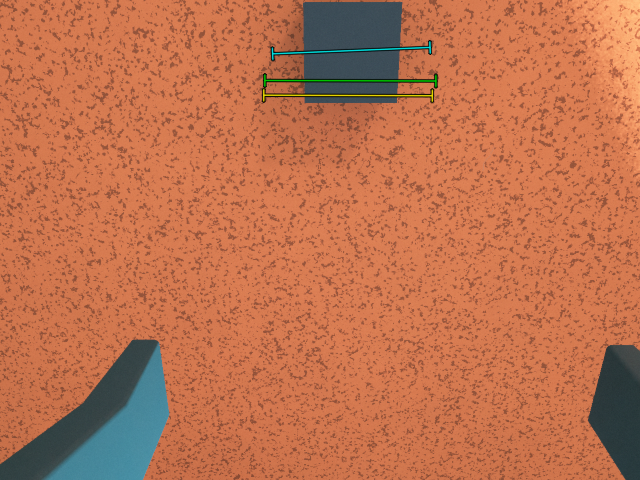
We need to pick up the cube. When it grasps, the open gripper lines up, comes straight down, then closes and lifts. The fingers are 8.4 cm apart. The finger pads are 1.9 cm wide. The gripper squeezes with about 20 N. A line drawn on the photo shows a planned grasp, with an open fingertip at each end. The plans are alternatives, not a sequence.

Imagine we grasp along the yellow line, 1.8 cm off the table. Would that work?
Yes.

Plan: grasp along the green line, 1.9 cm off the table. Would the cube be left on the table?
No
